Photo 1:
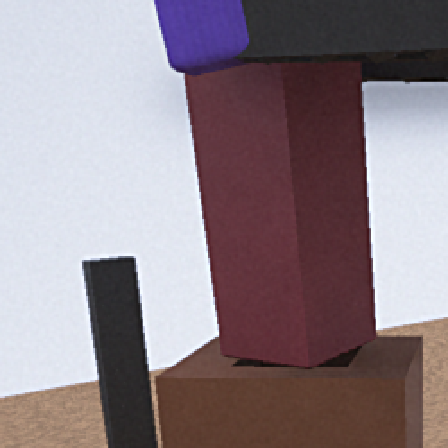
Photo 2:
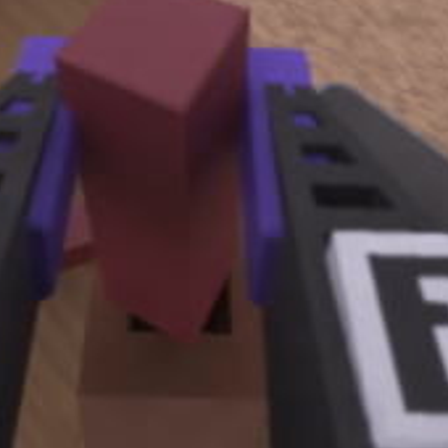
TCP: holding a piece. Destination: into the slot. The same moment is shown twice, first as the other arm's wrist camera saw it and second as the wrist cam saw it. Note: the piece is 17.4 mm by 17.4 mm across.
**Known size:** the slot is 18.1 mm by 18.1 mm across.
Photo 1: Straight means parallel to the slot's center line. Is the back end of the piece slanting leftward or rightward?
It slants leftward.
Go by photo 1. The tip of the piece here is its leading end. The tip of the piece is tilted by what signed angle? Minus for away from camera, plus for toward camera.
-4°
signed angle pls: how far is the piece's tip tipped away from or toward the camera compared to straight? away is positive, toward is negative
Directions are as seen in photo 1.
+4°
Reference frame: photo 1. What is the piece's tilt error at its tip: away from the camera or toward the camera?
The tip is off by 4° away from the camera.
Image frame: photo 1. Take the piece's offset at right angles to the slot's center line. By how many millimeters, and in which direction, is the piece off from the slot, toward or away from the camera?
2 mm toward the camera
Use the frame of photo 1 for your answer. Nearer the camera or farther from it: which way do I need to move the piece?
Farther from it.
